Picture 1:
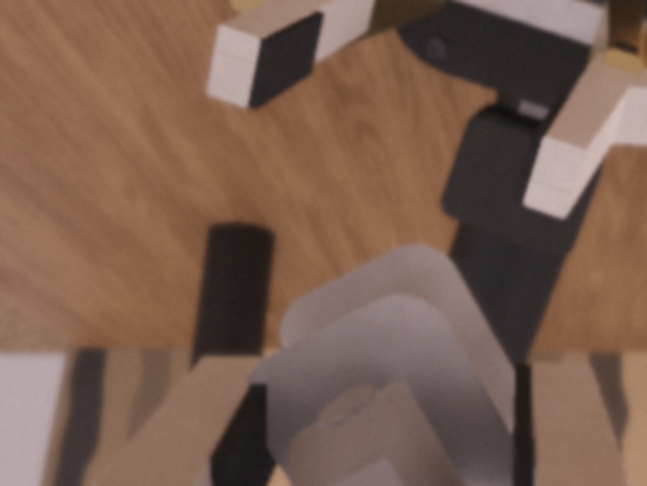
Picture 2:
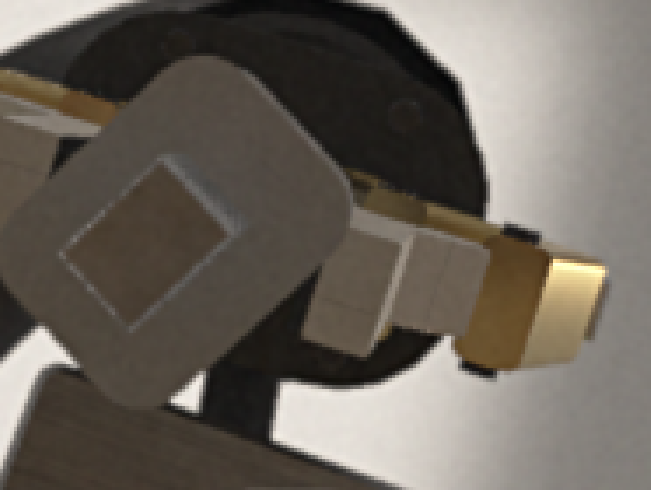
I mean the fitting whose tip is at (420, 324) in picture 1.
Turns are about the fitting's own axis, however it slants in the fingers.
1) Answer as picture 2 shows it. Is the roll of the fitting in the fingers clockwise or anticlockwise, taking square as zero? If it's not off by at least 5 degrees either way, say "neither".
Clockwise
